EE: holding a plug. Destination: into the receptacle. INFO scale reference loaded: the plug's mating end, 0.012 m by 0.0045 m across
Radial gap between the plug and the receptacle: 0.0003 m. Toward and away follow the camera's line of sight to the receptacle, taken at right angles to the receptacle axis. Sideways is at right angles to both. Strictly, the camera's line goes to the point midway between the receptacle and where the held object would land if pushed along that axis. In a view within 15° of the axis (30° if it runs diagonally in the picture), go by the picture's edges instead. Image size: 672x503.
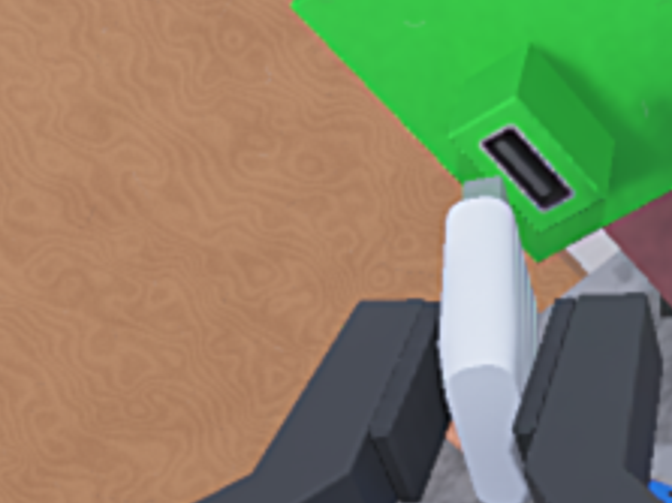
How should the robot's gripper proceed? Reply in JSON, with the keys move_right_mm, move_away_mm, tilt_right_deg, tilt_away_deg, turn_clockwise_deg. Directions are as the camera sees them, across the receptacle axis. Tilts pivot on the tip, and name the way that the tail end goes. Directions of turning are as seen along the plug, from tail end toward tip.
{"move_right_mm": 2.4, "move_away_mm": 5.3, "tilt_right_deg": -6, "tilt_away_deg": 11, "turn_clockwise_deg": -26}

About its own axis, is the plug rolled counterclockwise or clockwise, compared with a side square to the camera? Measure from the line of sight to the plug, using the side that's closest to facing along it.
counterclockwise

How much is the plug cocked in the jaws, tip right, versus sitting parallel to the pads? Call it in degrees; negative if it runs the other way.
-16

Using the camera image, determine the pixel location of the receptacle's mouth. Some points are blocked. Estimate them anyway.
(527, 169)

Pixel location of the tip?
(494, 223)

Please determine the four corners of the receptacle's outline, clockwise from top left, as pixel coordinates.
(480, 143), (511, 125), (573, 193), (543, 211)

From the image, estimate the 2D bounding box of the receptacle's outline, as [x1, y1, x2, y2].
[480, 125, 573, 211]

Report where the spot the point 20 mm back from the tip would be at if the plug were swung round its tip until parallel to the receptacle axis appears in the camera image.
(467, 332)

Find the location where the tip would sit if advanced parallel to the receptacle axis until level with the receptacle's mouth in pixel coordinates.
(517, 131)
